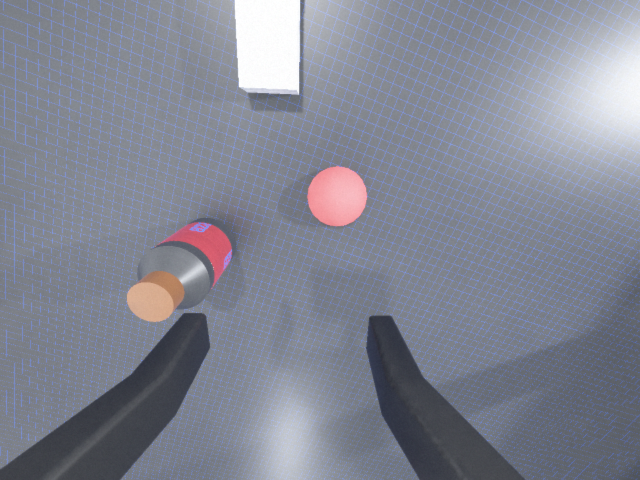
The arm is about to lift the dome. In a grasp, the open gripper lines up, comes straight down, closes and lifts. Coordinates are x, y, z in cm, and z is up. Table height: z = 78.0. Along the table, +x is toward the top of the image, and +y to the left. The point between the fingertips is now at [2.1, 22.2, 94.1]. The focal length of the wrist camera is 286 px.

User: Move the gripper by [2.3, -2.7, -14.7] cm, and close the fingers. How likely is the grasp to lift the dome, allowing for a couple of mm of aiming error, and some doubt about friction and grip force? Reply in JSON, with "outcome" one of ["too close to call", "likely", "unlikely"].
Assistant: {"outcome": "too close to call"}

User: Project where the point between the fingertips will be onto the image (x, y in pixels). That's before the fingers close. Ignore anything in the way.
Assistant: [334, 199]

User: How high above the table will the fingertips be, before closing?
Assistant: 1.3 cm

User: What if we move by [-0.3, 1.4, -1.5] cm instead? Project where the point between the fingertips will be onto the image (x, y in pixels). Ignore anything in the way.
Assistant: [259, 317]

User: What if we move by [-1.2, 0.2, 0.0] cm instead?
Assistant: [284, 357]

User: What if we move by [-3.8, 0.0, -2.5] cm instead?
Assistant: [295, 363]

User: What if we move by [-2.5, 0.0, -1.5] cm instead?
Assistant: [293, 356]

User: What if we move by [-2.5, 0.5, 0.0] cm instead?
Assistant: [279, 382]

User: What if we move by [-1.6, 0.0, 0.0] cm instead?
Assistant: [289, 364]
